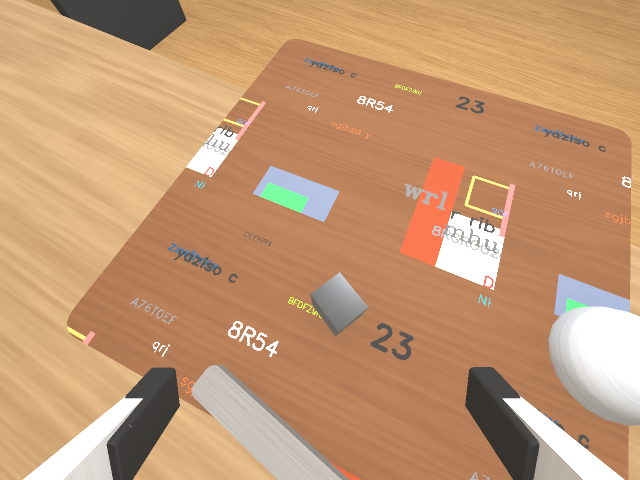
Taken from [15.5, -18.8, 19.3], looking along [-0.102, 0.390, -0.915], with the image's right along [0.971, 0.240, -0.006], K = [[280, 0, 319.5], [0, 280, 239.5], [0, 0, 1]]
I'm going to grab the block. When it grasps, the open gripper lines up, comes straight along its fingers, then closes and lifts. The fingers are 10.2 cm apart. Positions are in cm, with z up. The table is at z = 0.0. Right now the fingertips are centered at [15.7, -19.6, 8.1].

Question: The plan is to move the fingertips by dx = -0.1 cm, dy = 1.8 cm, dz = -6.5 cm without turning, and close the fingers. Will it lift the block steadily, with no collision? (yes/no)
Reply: no

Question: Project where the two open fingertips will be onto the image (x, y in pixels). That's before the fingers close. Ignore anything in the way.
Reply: [241, 344] and [412, 343]

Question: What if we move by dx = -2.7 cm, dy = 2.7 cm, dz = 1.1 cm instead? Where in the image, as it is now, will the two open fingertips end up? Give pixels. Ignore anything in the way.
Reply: [129, 290] and [407, 290]

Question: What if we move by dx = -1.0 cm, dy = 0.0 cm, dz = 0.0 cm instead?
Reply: [153, 379] and [438, 379]

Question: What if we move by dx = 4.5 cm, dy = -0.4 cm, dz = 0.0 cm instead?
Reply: [297, 435] and [604, 435]

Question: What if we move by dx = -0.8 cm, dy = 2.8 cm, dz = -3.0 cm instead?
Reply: [216, 315] and [422, 315]

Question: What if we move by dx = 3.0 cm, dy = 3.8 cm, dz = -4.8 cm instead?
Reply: [299, 319] and [484, 319]

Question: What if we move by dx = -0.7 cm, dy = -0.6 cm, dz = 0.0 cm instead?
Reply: [151, 401] and [444, 401]

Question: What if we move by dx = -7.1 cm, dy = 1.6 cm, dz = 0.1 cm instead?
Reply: [30, 296] and [285, 295]

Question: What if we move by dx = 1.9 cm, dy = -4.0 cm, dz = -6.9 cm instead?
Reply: [240, 470] and [438, 470]
